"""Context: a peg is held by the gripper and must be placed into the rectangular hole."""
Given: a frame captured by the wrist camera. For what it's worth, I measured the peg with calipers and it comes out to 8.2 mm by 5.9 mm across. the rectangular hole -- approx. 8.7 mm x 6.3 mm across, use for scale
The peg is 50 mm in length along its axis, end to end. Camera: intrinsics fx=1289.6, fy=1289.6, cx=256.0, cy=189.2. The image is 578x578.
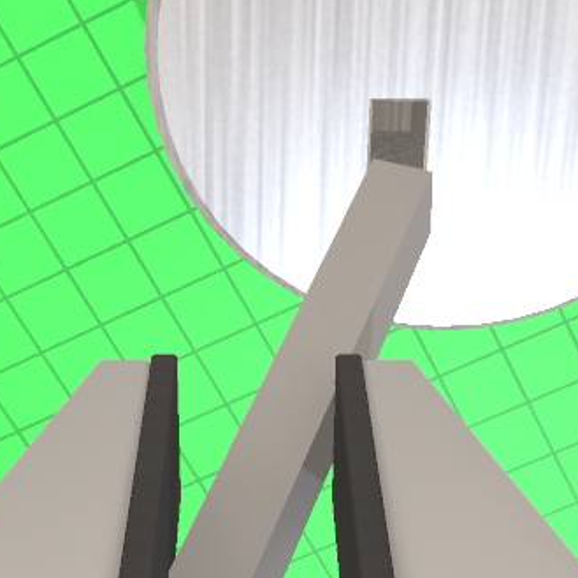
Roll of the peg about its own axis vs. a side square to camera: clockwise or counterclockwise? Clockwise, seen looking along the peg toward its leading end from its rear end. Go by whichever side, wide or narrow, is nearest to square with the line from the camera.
counterclockwise
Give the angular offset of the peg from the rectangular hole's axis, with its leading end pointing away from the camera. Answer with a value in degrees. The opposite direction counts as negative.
-16.1
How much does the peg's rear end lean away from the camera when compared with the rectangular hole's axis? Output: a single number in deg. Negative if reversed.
16.1
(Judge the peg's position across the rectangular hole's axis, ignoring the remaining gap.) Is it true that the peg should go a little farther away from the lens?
Yes
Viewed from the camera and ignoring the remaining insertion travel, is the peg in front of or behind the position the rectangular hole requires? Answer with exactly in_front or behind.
in_front
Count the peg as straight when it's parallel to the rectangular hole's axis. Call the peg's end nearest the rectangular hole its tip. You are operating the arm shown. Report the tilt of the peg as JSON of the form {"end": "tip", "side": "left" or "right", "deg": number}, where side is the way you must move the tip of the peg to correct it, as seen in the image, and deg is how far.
{"end": "tip", "side": "left", "deg": 28.3}
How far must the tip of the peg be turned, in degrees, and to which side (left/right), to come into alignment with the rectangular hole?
28.3 degrees, left
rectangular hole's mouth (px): [398, 137]
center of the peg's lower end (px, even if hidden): [404, 192]
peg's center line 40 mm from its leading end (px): [244, 539]
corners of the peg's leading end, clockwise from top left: [380, 160], [428, 170], [427, 223], [380, 212]
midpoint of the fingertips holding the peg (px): [256, 426]
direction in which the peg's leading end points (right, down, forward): [0.38, -0.67, 0.64]
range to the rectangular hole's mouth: 15.0 cm
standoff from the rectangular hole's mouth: 25.0 mm
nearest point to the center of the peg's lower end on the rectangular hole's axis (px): [424, 224]
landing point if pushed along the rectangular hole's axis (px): [381, 108]
